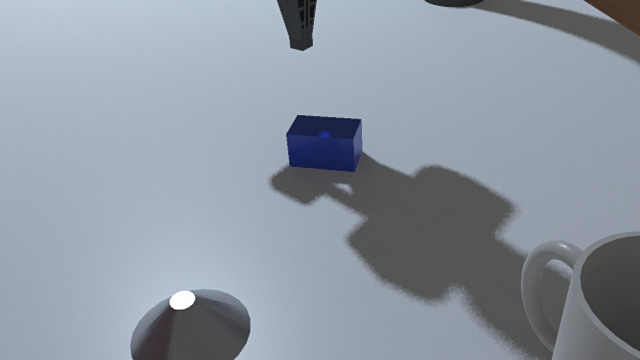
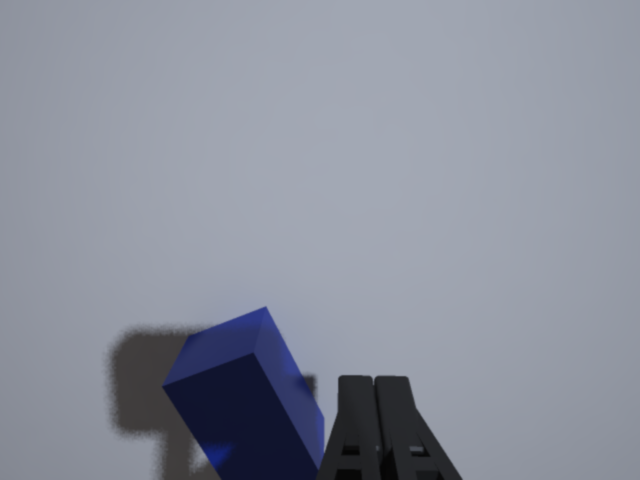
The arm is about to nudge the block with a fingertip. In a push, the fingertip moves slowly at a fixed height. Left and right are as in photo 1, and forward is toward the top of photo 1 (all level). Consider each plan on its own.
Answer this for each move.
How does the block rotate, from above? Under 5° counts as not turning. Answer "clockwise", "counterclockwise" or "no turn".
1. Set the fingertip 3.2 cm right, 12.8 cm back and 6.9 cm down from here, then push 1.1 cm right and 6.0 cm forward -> counterclockwise
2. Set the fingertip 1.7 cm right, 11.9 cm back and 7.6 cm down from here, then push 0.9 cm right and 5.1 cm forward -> counterclockwise
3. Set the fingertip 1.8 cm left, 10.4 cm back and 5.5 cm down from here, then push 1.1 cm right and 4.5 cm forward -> clockwise
